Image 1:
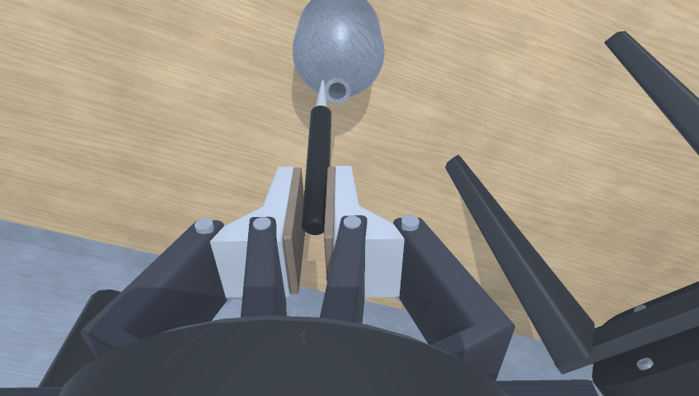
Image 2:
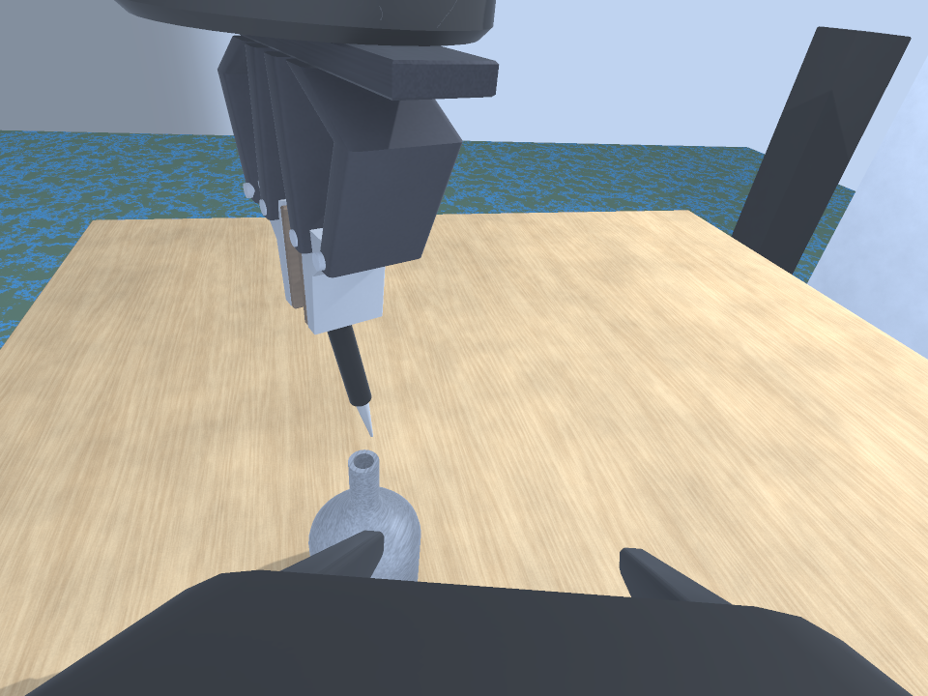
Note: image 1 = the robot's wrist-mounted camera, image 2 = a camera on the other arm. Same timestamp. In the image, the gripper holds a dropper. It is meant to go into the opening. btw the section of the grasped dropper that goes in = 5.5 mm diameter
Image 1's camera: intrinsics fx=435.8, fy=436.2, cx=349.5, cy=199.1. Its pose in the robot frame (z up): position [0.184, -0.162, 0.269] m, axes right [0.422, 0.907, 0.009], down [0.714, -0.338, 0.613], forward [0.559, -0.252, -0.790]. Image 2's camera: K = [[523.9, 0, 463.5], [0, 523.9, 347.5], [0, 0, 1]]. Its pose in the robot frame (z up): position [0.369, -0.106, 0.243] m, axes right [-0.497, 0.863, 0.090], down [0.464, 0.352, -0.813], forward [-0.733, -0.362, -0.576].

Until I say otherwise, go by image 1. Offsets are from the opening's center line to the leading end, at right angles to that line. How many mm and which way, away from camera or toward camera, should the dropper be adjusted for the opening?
6.2 mm away from the camera.

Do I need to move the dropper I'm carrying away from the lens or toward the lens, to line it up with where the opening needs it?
I need to move it away from the lens.

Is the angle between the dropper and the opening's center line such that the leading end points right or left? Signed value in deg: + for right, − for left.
-1

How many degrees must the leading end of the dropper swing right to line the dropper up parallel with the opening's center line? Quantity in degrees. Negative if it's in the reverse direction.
1

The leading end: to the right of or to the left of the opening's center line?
left

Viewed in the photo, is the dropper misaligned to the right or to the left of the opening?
Left

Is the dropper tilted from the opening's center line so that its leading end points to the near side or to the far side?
near side
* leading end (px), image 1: (322, 81)
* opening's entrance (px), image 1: (337, 91)
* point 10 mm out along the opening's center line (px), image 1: (336, 100)
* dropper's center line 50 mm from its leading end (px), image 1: (318, 162)
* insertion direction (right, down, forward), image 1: [-0.01, -0.61, 0.79]
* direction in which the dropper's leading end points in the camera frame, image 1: [-0.01, -0.76, 0.65]
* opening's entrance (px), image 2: (363, 461)
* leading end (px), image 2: (371, 436)
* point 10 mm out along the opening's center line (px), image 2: (363, 443)
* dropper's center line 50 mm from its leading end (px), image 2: (344, 344)
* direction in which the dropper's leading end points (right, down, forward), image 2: [0.07, 0.74, 0.67]
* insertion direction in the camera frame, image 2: [-0.09, 0.81, 0.58]
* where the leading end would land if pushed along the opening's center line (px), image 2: (372, 445)
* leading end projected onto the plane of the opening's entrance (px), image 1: (323, 76)

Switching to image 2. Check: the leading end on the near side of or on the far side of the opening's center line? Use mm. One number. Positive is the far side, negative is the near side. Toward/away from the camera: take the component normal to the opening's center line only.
8.4

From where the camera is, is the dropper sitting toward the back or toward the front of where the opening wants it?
back

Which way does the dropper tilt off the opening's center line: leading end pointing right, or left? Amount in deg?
right, 10°

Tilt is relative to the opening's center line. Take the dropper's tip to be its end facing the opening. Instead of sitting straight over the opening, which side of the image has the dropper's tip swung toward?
Right

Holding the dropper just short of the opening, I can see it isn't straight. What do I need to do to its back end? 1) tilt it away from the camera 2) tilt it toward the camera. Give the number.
1
